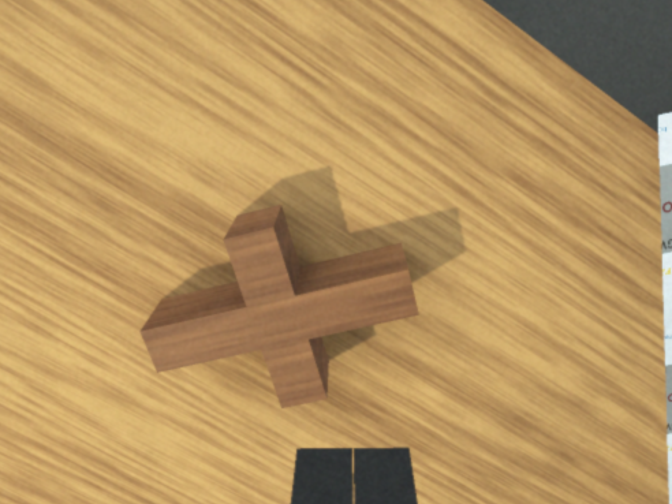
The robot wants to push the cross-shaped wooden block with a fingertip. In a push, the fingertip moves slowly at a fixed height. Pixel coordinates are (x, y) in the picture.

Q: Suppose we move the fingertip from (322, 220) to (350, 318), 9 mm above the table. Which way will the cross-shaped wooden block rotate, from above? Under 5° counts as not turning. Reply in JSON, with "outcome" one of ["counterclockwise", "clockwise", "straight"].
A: {"outcome": "clockwise"}
